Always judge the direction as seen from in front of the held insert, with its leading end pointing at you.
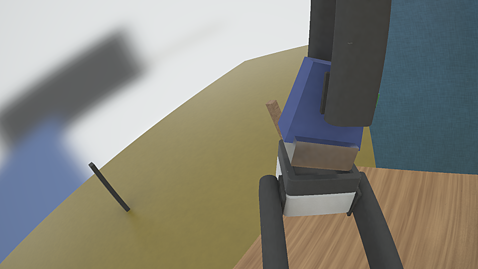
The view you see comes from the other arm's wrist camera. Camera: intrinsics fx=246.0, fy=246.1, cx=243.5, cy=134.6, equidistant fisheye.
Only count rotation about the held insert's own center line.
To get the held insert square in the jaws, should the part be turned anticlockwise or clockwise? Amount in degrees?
0°
